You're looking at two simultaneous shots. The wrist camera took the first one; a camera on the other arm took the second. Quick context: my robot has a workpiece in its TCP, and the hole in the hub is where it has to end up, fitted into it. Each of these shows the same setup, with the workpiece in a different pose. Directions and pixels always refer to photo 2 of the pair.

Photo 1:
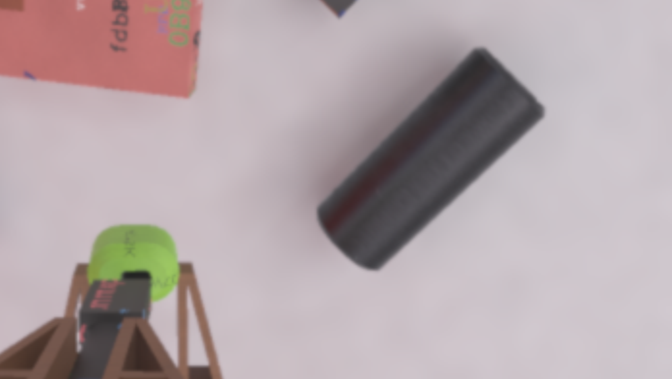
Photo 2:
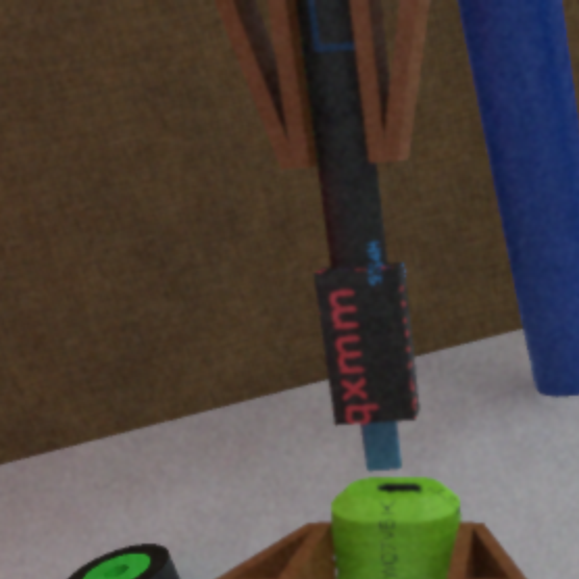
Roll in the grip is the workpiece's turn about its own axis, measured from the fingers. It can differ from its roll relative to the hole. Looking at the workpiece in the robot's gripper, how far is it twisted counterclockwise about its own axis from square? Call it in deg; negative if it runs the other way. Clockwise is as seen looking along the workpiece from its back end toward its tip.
0.0

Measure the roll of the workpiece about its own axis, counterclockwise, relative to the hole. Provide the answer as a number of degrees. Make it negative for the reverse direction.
-0.2

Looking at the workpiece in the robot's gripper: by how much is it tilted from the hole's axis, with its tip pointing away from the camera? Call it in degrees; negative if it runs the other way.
-4.1

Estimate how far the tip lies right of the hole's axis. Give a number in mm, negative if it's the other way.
-1.9

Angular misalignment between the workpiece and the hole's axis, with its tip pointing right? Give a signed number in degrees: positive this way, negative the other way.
3.4

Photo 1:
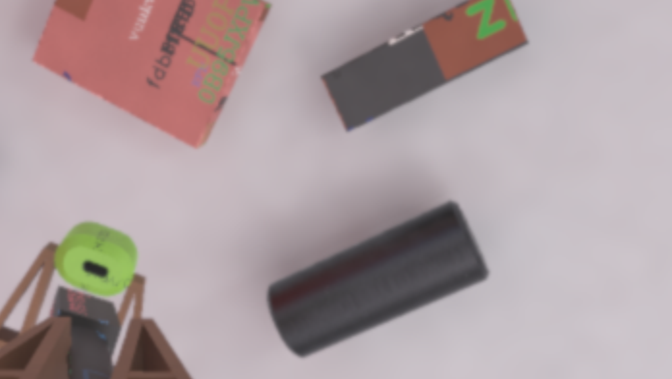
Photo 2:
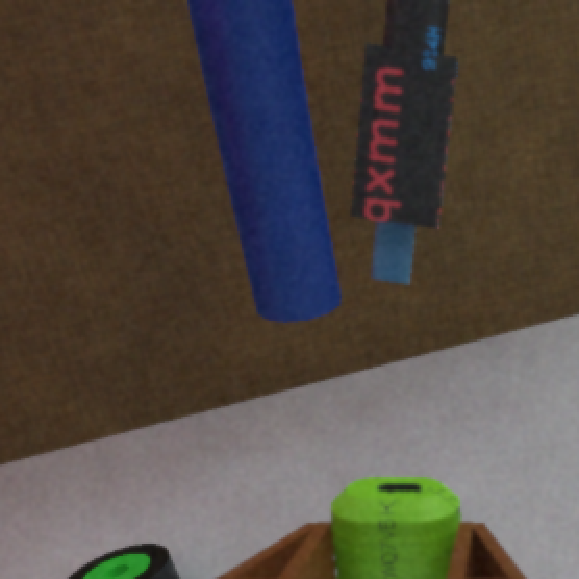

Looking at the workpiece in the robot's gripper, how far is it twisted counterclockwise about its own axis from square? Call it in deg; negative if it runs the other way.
-19.4

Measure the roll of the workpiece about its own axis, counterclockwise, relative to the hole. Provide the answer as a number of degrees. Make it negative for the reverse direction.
0.9

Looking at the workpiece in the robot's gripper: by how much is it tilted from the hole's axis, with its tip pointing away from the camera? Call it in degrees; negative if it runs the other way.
-6.9

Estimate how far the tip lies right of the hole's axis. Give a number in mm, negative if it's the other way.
0.3

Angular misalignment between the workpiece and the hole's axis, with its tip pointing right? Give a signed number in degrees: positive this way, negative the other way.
-9.0

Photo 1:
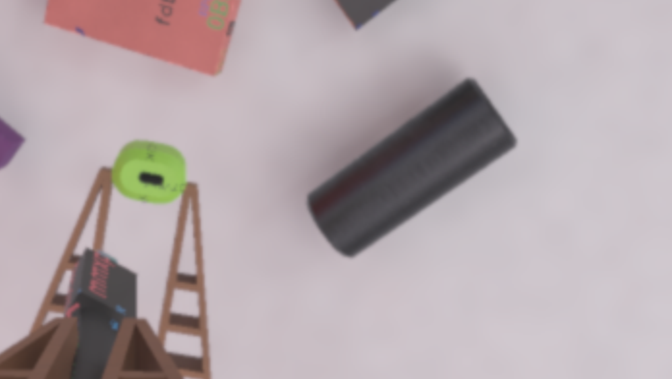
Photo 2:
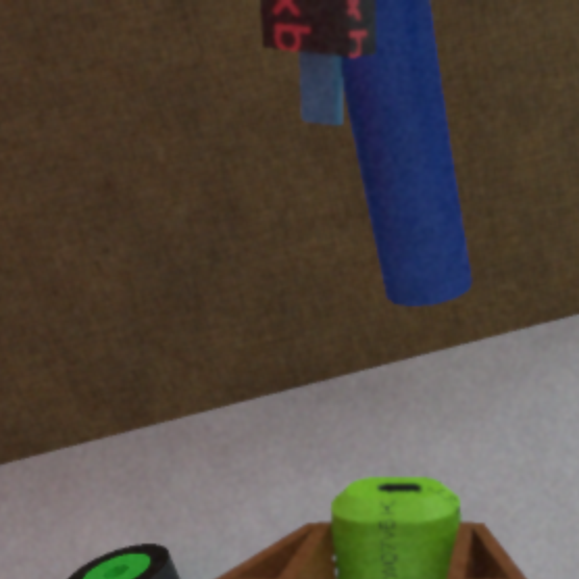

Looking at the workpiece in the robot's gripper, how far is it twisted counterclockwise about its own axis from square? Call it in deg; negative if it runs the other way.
-31.6

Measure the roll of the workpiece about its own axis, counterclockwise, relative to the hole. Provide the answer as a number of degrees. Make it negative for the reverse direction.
-21.0

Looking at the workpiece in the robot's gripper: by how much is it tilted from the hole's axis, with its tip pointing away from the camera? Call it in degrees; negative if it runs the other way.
6.0

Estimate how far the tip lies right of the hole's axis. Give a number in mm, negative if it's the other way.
-6.7

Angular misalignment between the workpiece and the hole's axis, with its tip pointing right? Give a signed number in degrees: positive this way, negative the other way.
-2.9

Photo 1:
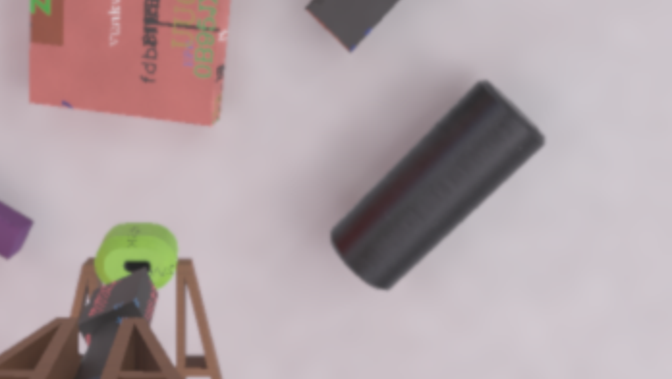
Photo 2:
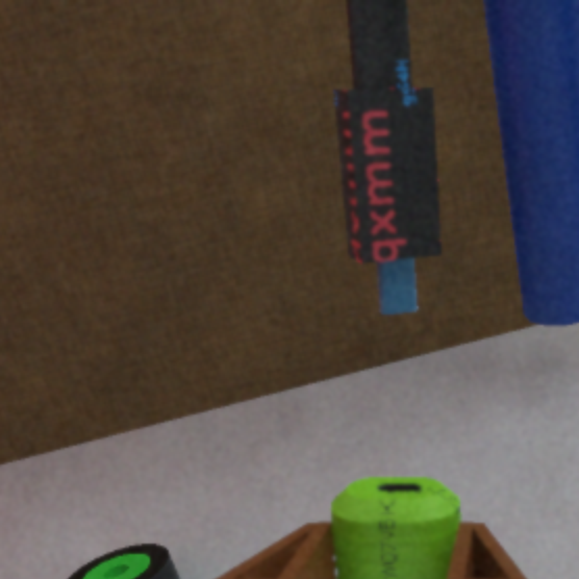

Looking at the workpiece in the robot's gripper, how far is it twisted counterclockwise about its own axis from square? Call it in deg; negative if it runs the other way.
25.0

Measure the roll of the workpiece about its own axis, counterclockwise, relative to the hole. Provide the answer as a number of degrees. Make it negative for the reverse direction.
25.0

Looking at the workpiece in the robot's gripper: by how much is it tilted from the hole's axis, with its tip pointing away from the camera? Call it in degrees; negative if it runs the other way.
0.5

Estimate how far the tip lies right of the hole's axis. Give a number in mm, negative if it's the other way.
1.3

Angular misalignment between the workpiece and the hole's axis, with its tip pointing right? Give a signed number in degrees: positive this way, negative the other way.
1.1

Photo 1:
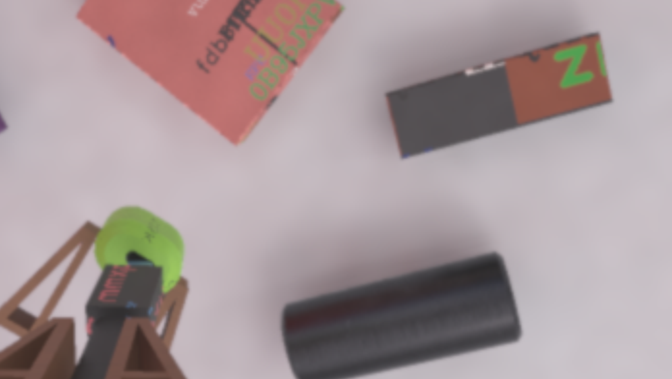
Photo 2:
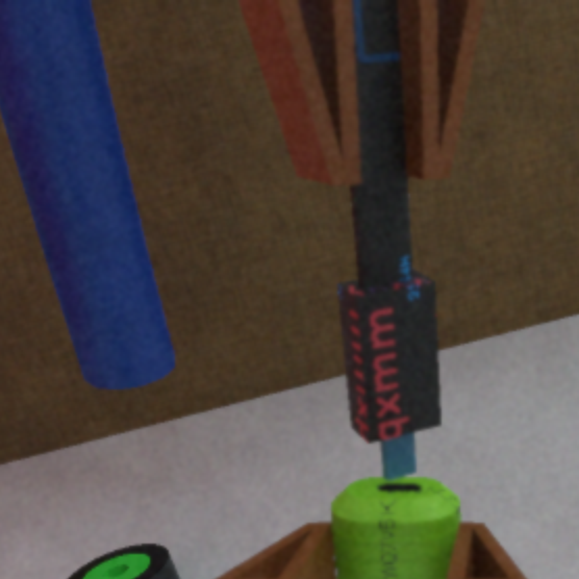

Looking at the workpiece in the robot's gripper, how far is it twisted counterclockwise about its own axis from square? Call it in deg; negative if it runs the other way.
0.1

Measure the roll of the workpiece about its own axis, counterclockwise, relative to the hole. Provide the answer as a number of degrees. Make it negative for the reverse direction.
31.5

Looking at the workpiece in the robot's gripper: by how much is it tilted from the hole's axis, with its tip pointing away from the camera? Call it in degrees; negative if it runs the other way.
6.0

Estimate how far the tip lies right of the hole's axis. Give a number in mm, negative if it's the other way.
0.2

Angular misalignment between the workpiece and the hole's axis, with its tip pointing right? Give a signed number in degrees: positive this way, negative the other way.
0.8
